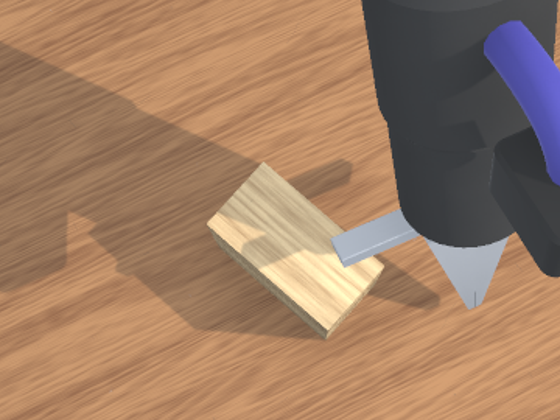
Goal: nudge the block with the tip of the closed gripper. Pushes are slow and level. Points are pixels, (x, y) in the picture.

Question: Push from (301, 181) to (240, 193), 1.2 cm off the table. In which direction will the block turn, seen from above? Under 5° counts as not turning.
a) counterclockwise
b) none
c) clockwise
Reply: a
